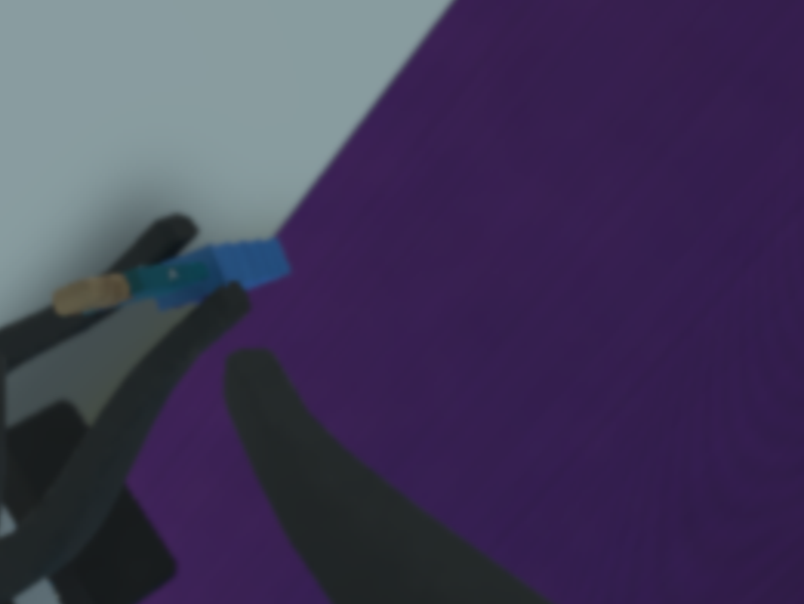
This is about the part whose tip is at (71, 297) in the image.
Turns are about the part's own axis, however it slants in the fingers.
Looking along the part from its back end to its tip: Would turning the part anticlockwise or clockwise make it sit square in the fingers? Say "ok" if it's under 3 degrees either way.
clockwise
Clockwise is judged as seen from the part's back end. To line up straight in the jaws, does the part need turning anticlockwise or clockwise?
clockwise
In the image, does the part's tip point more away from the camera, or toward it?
toward
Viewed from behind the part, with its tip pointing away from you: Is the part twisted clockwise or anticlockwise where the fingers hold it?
anticlockwise
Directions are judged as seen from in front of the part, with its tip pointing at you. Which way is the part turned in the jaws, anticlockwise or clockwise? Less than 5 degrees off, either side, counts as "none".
clockwise
